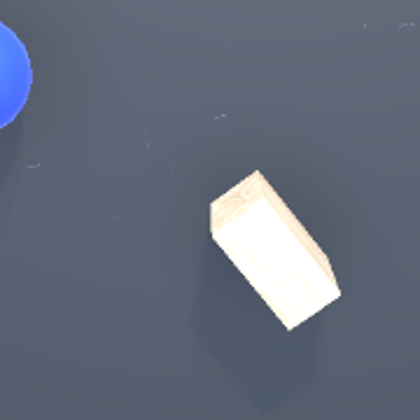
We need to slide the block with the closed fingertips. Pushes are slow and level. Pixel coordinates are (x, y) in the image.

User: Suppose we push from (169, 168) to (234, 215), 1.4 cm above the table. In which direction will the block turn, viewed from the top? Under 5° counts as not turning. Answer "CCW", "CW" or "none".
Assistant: none
